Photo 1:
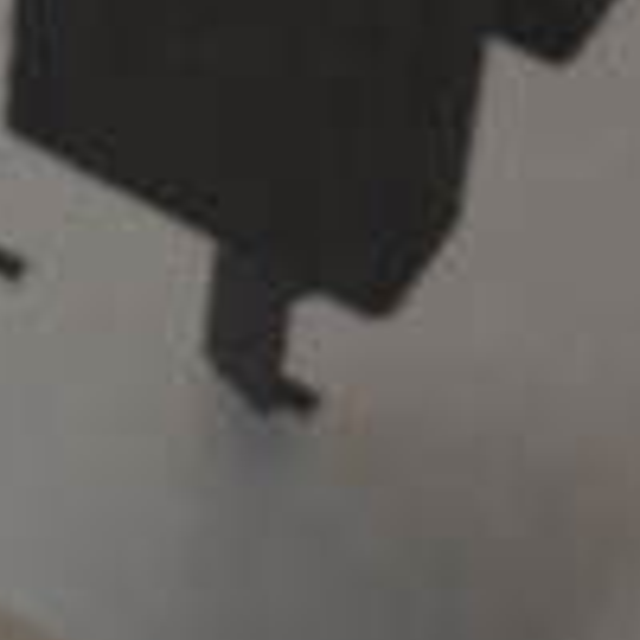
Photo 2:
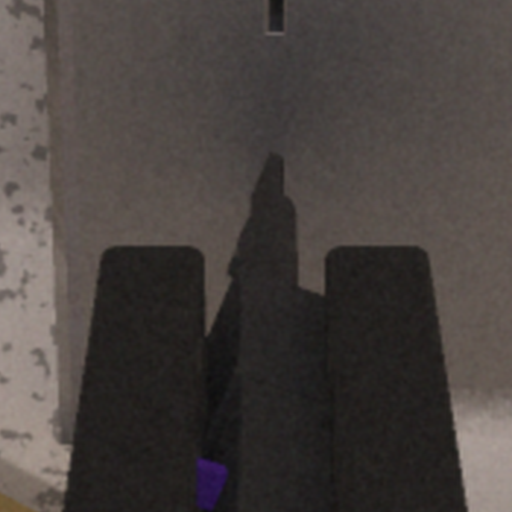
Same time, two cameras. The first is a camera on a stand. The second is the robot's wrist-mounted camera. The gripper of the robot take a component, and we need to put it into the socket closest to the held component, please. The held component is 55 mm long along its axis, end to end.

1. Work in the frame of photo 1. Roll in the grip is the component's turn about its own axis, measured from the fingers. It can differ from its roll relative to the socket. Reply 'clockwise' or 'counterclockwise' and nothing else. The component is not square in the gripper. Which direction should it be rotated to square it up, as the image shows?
counterclockwise

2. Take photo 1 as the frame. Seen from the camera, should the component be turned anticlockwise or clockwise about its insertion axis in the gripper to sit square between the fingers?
Anticlockwise

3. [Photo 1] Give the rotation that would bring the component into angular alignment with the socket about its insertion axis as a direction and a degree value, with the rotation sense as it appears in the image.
anticlockwise 21 deg

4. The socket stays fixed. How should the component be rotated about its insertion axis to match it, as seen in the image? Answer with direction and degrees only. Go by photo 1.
counterclockwise 21 degrees

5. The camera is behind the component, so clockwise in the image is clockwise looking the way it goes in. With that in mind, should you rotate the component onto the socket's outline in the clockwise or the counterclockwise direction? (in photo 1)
Rotate it in the counterclockwise direction.

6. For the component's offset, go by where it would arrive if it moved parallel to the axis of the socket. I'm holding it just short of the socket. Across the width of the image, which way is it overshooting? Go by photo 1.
To the left.

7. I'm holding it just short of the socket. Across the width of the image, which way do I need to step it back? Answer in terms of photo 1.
To the right.

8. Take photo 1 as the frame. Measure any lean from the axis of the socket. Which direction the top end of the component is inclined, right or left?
It is inclined to the right.

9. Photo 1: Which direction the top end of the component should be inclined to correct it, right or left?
It should be inclined to the left.

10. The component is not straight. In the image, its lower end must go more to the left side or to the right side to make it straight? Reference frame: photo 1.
right
